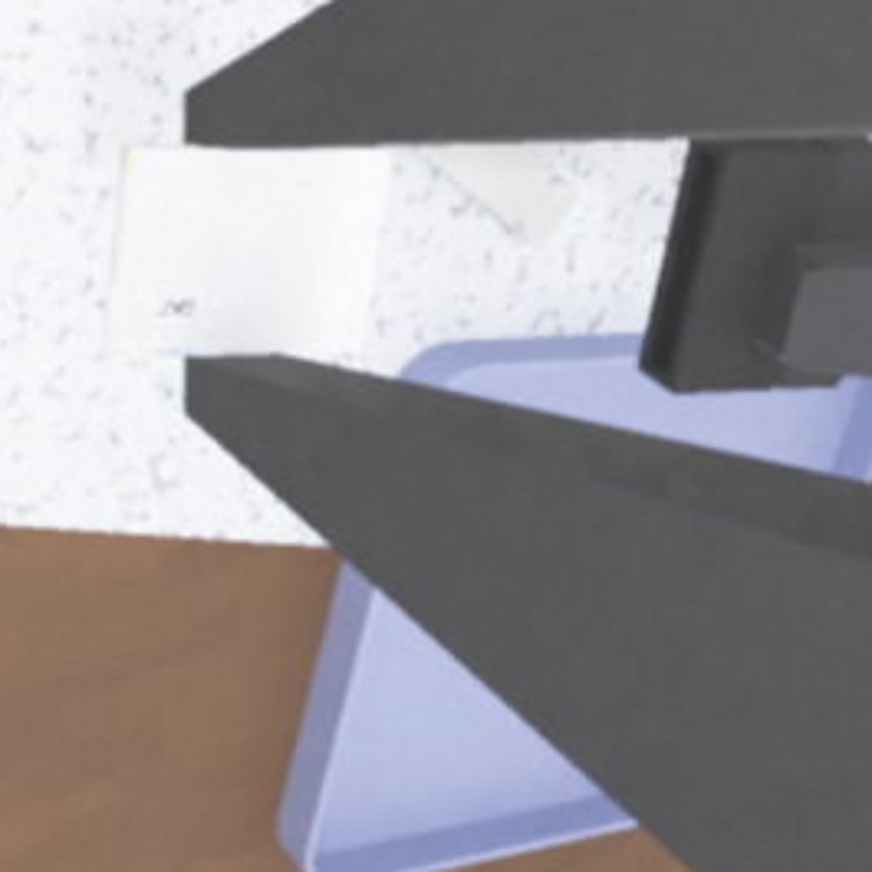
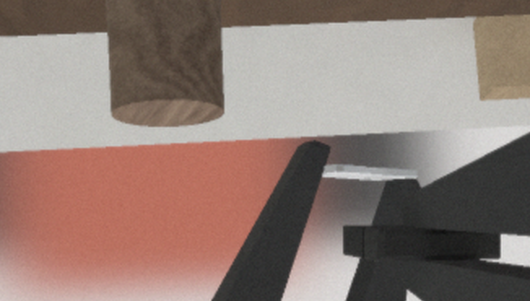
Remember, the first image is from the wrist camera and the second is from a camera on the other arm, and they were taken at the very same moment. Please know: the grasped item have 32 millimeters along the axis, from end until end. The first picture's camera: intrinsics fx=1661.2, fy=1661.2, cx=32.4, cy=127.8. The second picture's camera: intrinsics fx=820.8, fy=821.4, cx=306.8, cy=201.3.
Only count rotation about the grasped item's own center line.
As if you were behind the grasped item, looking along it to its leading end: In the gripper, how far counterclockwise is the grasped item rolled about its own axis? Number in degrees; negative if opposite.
-16

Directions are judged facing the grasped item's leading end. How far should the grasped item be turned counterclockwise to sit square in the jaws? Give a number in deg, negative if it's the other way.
-16
